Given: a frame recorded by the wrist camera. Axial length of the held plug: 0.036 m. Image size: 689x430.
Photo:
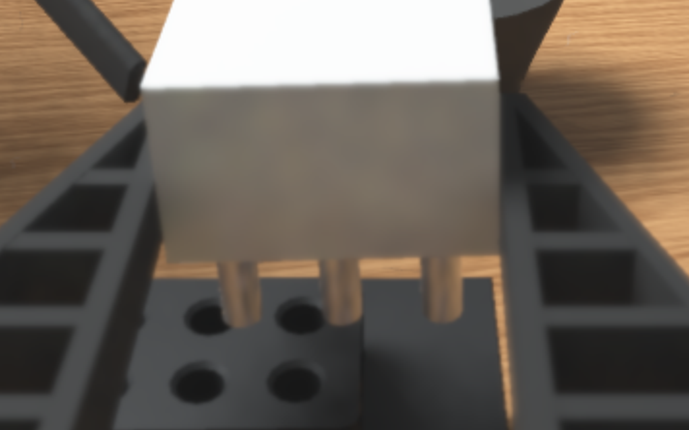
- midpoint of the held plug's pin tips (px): [344, 280]
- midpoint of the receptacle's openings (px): [206, 348]
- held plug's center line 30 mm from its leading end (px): [330, 70]
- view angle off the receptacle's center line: 48°
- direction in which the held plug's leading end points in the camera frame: [0.03, 0.89, 0.45]
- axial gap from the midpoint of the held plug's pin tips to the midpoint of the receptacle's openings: 10.9 mm
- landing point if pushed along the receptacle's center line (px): [347, 346]
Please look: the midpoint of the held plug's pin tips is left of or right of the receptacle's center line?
right
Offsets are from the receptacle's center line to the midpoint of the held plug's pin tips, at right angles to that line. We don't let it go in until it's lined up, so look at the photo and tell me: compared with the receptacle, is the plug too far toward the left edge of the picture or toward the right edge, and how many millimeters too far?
Toward the right edge, 17.9 mm
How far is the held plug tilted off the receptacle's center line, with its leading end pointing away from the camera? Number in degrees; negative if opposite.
-1
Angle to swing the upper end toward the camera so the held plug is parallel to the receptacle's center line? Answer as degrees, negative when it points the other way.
1
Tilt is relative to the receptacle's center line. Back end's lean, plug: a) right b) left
b
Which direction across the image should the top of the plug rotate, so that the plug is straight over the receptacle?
Right
